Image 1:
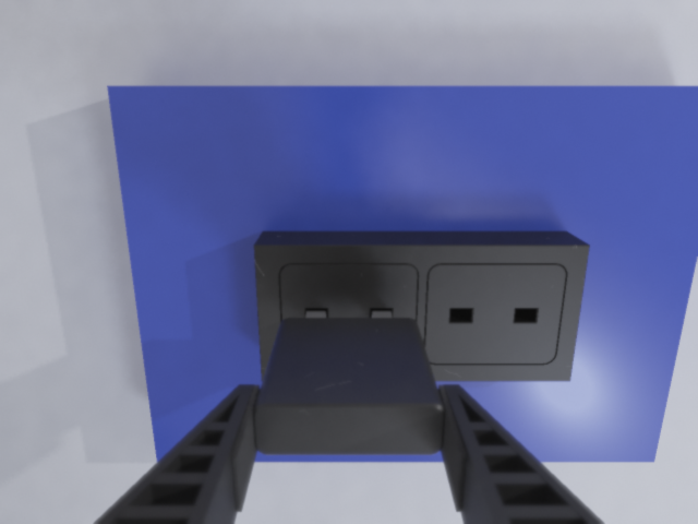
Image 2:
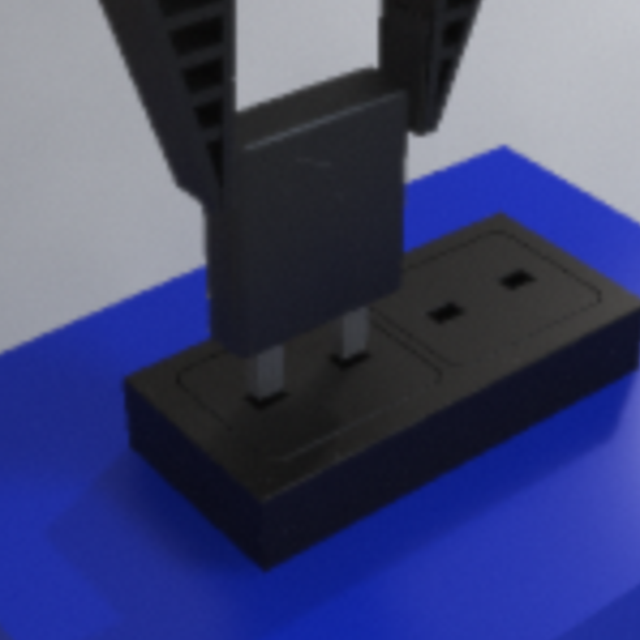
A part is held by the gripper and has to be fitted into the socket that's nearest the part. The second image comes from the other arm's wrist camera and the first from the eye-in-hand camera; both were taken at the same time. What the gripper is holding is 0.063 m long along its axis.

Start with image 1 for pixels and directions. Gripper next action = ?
It's lined up and straight, so slide it straight in.
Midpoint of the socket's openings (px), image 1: (348, 315)
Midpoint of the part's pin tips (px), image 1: (348, 316)
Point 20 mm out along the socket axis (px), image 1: (348, 341)
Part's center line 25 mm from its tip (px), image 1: (348, 350)
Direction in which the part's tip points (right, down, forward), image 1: [0.00, -0.30, 0.95]
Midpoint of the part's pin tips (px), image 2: (307, 371)
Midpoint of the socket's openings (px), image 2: (308, 376)
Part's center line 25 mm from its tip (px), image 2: (307, 273)
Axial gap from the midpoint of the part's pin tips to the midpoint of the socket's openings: 1.2 mm
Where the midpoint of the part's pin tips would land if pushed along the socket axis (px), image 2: (307, 375)
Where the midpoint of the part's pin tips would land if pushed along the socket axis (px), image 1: (348, 315)
